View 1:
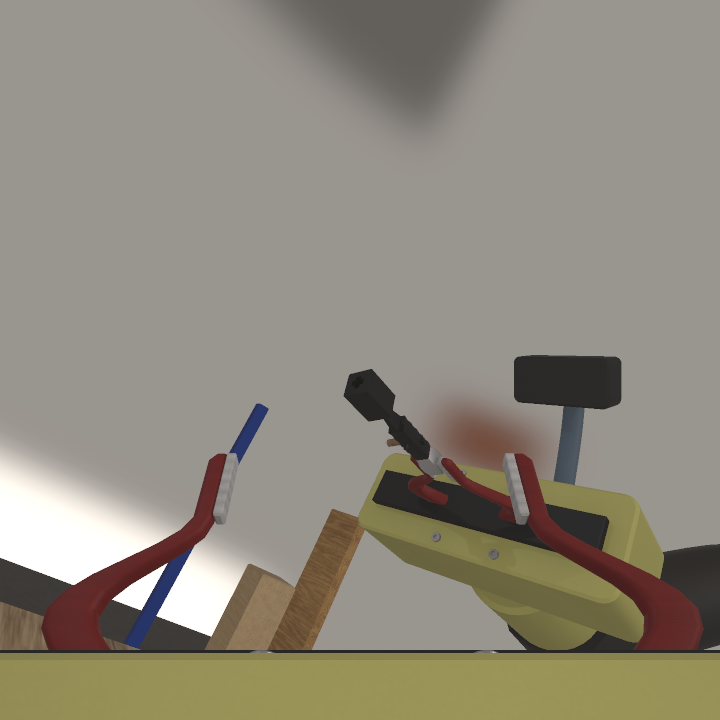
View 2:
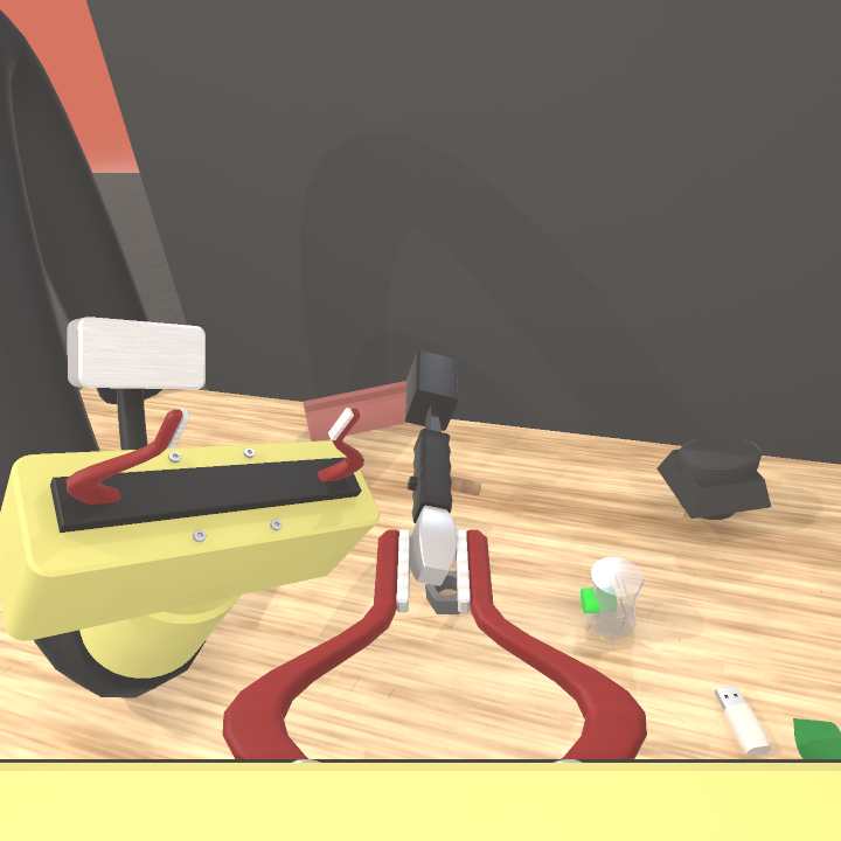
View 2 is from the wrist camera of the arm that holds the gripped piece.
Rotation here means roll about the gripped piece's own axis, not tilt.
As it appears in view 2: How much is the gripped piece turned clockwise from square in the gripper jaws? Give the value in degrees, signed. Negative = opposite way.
17

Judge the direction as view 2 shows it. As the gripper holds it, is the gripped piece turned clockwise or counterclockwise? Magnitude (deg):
clockwise, 17°

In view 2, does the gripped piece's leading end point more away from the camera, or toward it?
away

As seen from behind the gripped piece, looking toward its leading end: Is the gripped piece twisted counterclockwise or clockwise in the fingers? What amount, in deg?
clockwise, 17°

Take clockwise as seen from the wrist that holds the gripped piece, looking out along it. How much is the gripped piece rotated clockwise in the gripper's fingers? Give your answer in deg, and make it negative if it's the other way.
17

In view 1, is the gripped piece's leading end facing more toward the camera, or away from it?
toward
